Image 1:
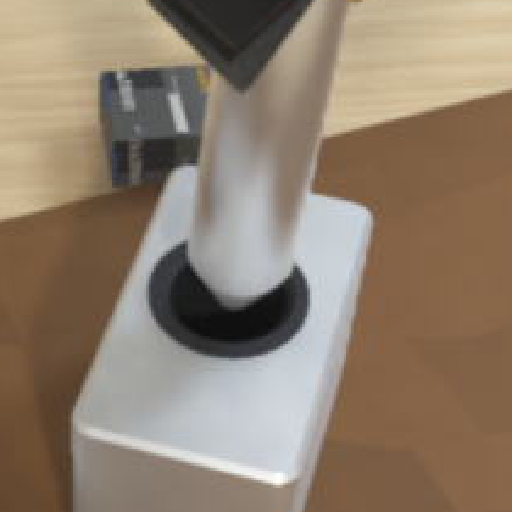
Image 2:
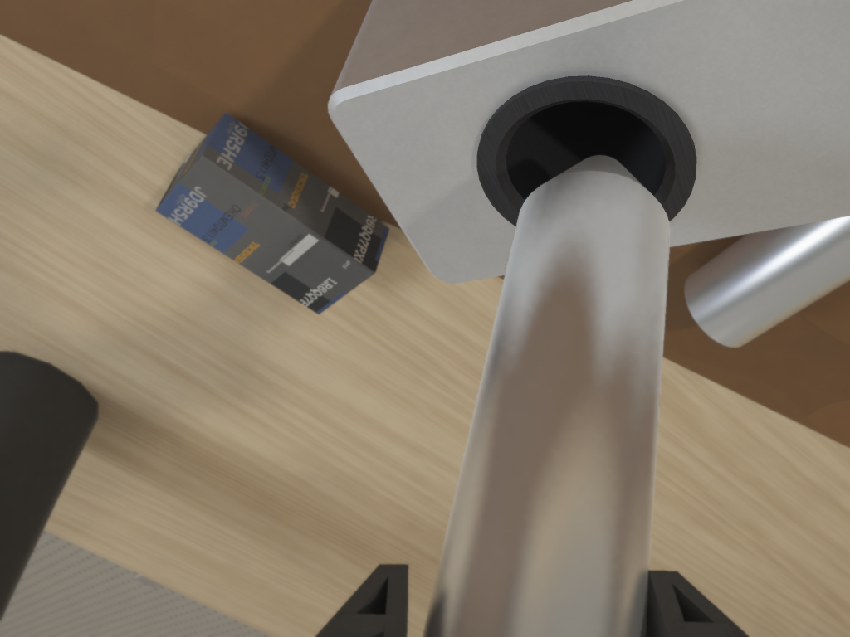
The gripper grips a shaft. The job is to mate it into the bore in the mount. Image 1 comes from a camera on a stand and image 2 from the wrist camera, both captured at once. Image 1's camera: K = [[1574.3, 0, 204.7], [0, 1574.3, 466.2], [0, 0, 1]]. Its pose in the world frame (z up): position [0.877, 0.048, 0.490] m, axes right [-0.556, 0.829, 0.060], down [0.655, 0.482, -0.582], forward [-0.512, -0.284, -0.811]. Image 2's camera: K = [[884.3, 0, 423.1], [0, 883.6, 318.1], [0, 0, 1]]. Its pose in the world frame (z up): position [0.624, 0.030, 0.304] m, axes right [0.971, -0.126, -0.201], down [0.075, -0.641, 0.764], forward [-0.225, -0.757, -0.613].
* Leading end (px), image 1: (233, 295)
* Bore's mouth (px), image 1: (229, 292)
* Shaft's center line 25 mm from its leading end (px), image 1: (244, 233)
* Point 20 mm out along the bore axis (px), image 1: (234, 243)
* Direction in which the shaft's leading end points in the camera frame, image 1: [-0.10, 0.57, 0.81]
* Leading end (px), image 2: (600, 174)
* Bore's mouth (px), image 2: (583, 172)
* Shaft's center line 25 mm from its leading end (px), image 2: (588, 258)
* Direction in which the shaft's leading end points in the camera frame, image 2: [0.22, -0.74, 0.64]
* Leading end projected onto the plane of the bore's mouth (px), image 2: (602, 159)
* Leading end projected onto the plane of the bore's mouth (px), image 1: (232, 306)
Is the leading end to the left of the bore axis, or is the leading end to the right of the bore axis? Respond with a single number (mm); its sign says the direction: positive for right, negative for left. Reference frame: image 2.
3.6
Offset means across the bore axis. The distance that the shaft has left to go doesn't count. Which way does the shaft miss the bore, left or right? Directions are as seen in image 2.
right
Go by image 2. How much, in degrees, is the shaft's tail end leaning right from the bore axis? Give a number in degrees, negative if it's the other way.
-1
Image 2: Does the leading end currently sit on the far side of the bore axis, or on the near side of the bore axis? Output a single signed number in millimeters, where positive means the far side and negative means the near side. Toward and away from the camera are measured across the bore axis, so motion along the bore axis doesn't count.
-4.0
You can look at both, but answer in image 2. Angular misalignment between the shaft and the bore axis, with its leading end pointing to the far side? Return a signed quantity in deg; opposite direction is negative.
2
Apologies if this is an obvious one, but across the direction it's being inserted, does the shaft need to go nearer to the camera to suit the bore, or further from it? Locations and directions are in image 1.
further
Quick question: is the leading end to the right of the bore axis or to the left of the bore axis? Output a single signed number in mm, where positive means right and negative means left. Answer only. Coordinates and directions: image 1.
1.4
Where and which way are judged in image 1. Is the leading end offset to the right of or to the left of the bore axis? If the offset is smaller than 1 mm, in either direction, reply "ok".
Right
